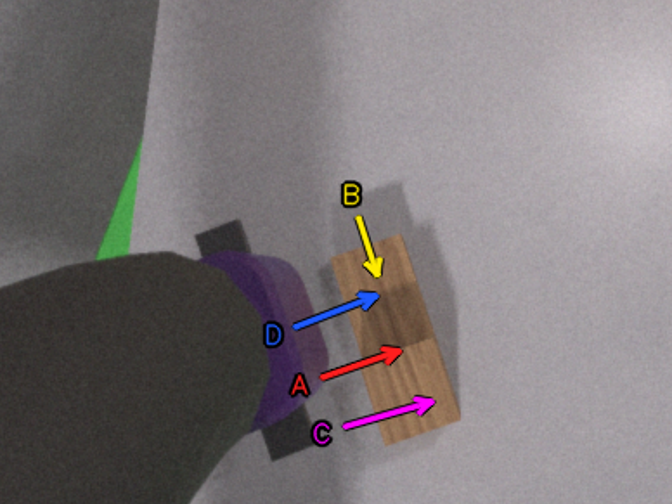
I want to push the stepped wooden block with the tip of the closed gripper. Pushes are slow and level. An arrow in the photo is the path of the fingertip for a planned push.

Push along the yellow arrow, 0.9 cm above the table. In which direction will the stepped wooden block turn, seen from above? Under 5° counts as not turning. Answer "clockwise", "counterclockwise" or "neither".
neither

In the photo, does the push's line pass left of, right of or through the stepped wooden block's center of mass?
Through it

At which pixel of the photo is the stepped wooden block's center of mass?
[399, 350]
